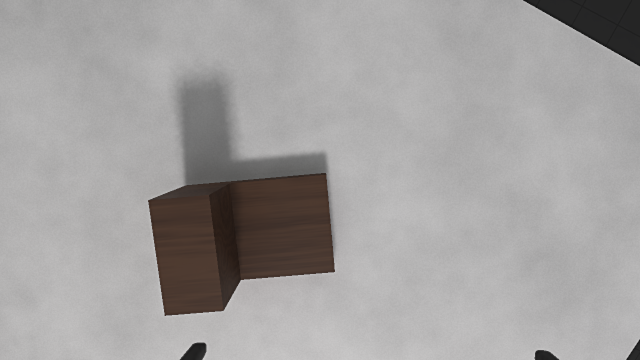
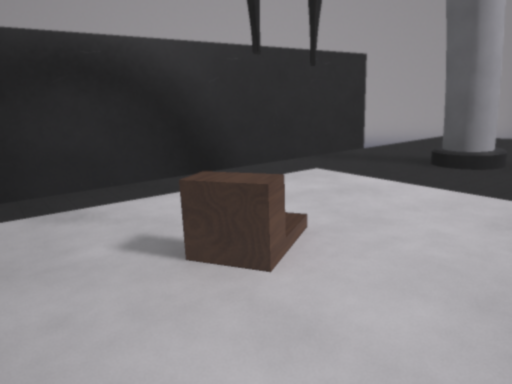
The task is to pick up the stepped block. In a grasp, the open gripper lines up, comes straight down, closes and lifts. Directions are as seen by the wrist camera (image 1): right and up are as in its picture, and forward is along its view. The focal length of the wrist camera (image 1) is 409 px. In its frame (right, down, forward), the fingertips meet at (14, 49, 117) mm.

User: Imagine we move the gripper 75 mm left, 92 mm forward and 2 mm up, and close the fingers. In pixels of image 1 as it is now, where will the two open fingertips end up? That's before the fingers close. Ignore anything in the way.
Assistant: (109, 270) and (292, 273)

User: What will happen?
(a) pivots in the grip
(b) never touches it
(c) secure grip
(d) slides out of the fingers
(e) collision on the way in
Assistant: c
